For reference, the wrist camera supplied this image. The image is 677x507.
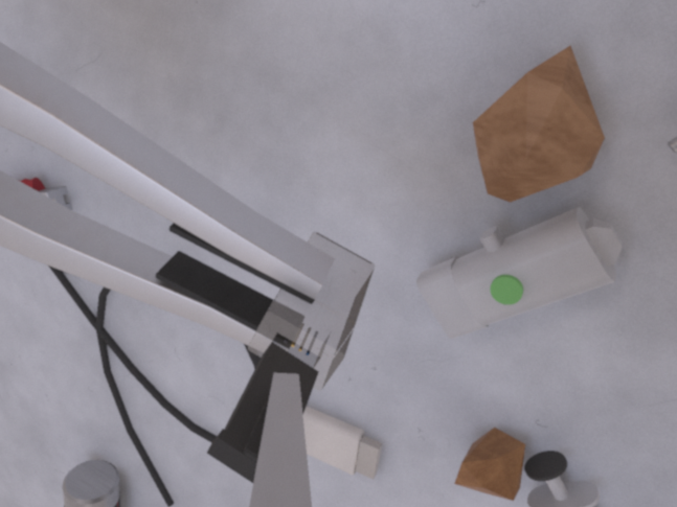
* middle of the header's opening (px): [294, 352]
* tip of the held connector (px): [290, 362]
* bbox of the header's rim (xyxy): [268, 332, 320, 371]
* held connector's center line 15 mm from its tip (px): [266, 416]
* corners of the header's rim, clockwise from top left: [277, 332], [320, 357], [311, 371], [268, 346]
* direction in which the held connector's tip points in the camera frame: [0.32, -0.45, 0.83]
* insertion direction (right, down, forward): [0.33, -0.44, 0.83]
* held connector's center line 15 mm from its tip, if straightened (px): [266, 416]
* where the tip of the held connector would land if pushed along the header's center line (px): [313, 312]
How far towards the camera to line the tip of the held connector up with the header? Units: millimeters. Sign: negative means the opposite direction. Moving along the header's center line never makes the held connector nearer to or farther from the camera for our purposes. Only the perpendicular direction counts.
-13.1
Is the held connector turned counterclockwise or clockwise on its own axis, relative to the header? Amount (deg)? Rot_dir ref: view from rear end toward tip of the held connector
4 degrees clockwise
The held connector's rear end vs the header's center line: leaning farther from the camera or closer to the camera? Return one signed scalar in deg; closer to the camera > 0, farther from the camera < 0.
0
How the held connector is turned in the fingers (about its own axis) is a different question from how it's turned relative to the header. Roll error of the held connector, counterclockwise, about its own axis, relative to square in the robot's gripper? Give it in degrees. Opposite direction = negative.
-26
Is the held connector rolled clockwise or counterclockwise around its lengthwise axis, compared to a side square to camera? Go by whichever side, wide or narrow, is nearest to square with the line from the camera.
clockwise
